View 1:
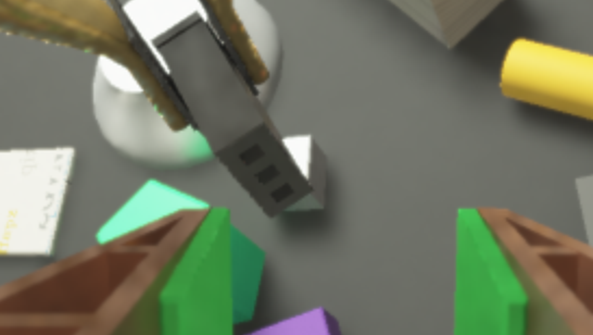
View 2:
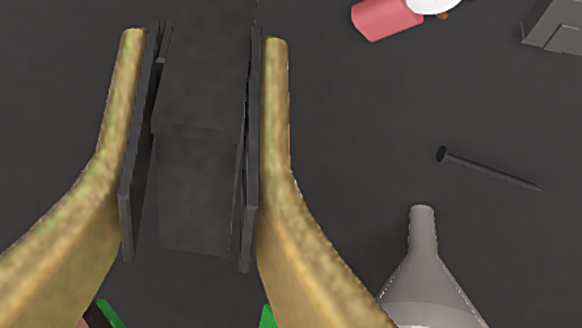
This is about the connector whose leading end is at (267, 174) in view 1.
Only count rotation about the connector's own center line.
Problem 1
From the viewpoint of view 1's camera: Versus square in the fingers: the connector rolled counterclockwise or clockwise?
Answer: Counterclockwise
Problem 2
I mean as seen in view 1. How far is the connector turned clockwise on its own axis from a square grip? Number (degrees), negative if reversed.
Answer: -4
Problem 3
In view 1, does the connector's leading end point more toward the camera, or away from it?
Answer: Toward
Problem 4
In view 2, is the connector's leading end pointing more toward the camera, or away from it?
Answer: Away
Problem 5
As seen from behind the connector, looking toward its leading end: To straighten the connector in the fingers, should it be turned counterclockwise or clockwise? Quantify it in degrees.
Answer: 4° counterclockwise
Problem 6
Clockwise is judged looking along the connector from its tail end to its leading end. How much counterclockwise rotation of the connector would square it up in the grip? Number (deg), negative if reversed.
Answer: 4
